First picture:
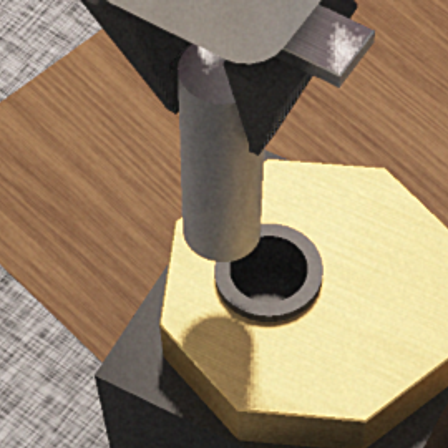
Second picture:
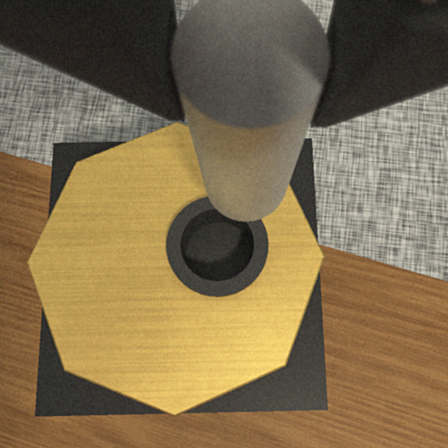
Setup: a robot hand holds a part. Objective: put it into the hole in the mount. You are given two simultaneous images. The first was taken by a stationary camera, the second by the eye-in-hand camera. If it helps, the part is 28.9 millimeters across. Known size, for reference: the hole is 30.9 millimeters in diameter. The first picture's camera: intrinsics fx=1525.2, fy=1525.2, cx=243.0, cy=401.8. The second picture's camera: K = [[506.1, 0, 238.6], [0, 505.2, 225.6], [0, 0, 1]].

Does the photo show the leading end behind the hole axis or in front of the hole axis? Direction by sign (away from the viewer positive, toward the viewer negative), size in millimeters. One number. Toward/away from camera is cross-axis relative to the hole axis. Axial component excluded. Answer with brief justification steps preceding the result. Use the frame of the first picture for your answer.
Leading end at [221, 229], hole at [268, 268]
Gap along the axis ≈ 38.4 mm
Pushed straight in, it lands at [224, 284]
Its miss has a component of 15.2 px toward the viewer
Scale that way ≈ 2.18 px/mm
Offset = 15.2 / 2.18 = 7.0 mm
=> -7.0

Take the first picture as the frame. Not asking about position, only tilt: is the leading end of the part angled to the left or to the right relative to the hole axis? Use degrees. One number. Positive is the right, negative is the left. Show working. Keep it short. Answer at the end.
Leading end at [221, 229]
50 mm back along its center line: [222, 142]
If it were straight, that would be at [217, 147]
The difference has a component of 5.0 px to the right
At about 2.95 px/mm, that's 5.0 / 2.95 = 1.7 mm
Its tail end leans asin(1.7 / 50) = 2° that way, so its leading end points to the left
=> -2

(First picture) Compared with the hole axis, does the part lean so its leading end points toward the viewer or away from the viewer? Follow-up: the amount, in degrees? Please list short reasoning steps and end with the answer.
If it were straight, the part would be seen about 34° from end-on
It's seen about 36° from end-on
Its tail end leans 36 - 34 = 2° away from the viewer, so its leading end points toward the viewer
=> Toward, 2°

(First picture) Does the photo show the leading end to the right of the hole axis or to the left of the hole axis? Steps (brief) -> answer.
Leading end at [221, 229], hole at [268, 268]
Gap along the axis ≈ 38.4 mm
Pushed straight in, it lands at [224, 284]
Its miss has a component of 44.6 px to the left
Scale that way ≈ 2.56 px/mm
Offset = 44.6 / 2.56 = 17.4 mm
=> Left
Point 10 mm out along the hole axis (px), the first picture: [268, 254]
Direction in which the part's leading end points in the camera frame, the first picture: [-0.02, 0.49, 0.87]
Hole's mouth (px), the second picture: [217, 244]
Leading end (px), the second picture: [246, 181]
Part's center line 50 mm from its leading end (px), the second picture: [247, 128]
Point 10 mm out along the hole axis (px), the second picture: [216, 239]
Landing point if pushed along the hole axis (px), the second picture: [244, 209]

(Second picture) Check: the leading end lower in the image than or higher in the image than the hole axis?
Higher

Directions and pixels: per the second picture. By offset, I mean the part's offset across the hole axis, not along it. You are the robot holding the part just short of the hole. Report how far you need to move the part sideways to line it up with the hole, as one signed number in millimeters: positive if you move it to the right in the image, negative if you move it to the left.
-11.4 mm

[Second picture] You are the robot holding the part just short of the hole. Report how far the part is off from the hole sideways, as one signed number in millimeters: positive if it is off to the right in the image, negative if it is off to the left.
+11.4 mm
